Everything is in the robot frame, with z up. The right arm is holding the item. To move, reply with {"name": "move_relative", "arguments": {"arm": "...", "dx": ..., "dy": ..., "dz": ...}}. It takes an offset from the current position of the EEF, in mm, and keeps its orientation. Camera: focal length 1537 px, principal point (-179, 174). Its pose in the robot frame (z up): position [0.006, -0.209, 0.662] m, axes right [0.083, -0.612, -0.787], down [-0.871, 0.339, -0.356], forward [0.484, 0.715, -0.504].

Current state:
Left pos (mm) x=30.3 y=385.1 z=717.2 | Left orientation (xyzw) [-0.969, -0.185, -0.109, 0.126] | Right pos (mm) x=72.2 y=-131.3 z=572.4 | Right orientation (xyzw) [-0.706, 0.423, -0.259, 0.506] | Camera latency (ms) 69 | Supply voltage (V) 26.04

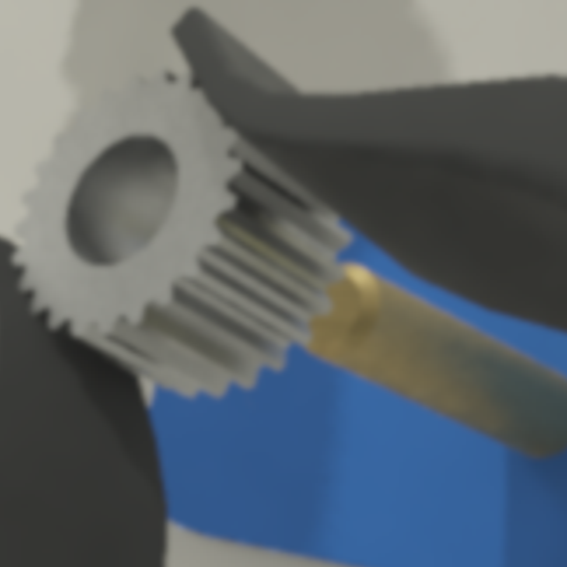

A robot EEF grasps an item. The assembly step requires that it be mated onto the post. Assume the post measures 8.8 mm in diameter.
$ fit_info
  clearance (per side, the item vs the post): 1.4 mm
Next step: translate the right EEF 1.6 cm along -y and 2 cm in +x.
{"name": "move_relative", "arguments": {"arm": "right", "dx": 20.0, "dy": -16.0, "dz": 0.0}}
